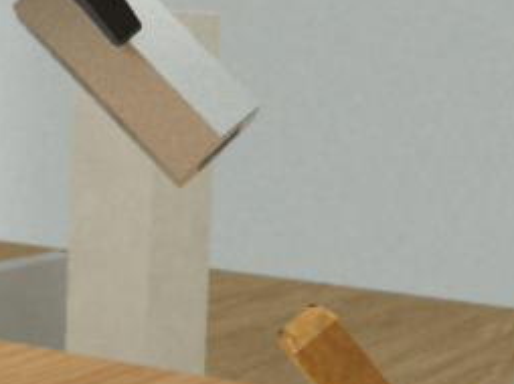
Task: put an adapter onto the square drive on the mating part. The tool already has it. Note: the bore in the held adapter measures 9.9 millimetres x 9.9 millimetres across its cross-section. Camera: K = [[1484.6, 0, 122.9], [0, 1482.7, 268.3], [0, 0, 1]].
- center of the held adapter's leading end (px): [219, 148]
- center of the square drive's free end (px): [300, 321]
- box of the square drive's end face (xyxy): [276, 301, 325, 341]
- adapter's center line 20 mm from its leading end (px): [136, 62]
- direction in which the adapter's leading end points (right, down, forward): [0.69, 0.72, -0.07]
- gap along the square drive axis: 29.6 mm
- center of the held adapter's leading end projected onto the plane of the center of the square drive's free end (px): [325, 281]
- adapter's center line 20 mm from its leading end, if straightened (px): [144, 54]
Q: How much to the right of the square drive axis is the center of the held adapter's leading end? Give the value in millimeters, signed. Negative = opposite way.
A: 7.4
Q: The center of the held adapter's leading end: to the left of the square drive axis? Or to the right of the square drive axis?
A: right
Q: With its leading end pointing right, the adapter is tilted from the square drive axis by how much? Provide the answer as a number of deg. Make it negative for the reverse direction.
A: 5
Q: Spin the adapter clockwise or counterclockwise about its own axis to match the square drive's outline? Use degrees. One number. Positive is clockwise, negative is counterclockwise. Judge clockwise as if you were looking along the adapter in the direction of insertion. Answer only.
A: 1
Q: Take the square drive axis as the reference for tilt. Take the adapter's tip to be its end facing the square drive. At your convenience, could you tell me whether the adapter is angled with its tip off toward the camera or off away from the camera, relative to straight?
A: Toward
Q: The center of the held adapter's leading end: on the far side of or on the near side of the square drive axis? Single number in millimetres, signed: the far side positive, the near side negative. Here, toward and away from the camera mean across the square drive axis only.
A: 8.0
